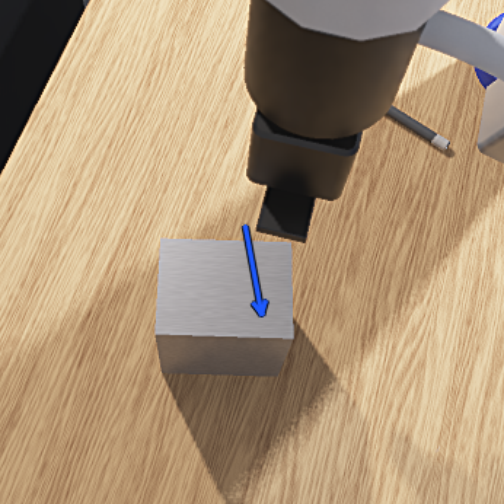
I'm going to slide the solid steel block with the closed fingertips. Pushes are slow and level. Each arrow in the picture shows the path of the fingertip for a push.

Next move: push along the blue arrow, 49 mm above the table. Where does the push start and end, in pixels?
From [245, 226] to [261, 314]

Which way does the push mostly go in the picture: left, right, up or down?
down

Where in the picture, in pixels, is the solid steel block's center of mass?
[222, 311]

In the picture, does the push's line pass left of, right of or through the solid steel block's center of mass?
Right of it

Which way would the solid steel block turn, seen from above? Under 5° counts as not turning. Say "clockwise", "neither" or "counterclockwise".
clockwise
